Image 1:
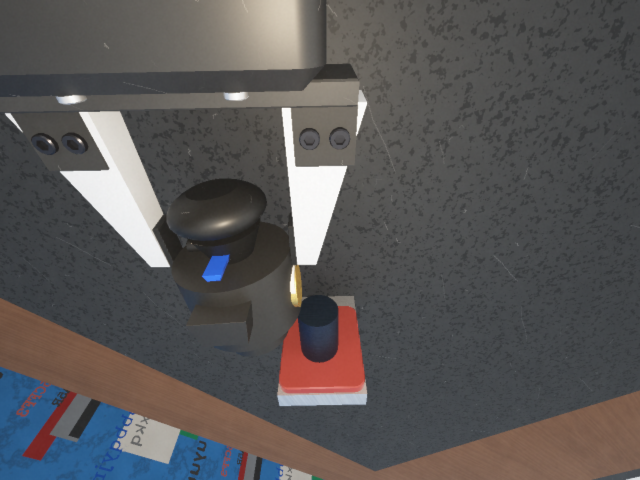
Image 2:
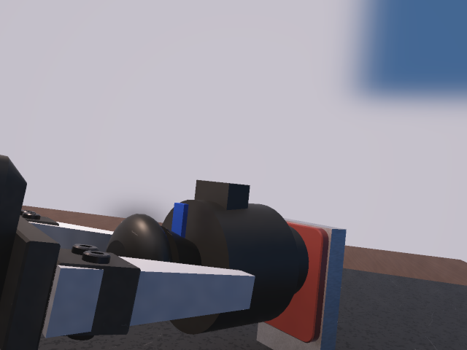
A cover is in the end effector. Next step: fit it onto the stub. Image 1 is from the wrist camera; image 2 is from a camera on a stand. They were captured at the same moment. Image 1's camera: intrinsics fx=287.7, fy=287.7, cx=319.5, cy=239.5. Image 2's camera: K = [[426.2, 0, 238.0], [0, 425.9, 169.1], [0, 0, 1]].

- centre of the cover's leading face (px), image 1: (258, 329)
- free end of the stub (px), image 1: (317, 309)
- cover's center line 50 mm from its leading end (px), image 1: (230, 243)
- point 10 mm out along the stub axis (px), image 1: (317, 296)
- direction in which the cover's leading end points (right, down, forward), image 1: [0.10, 0.82, 0.56]
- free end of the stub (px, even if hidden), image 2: (240, 274)
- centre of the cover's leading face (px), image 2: (281, 259)
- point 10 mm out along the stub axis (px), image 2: (222, 275)
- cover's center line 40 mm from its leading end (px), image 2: (202, 264)
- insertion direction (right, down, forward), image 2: [0.80, 0.10, 0.59]
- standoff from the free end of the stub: 0.001 m
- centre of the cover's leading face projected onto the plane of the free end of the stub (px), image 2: (284, 259)
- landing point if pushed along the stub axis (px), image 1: (259, 331)
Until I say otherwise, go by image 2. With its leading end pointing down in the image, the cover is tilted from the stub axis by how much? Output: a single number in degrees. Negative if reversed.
-1
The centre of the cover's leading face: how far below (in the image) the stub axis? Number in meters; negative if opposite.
-0.005
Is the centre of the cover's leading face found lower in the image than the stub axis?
no
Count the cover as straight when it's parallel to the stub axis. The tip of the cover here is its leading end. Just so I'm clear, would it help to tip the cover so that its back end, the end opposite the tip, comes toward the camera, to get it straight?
No
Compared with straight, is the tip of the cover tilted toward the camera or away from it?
The tip is tilted 4° away from the camera.
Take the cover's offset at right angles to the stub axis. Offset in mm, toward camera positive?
30 mm
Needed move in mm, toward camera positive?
-30 mm
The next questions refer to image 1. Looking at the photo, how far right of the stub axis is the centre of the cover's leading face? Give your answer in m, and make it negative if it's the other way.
-0.030
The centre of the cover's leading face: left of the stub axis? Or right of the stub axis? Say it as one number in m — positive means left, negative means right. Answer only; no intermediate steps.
0.030
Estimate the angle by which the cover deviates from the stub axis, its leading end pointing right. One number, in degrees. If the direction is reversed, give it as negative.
4
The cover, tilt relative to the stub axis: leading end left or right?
right
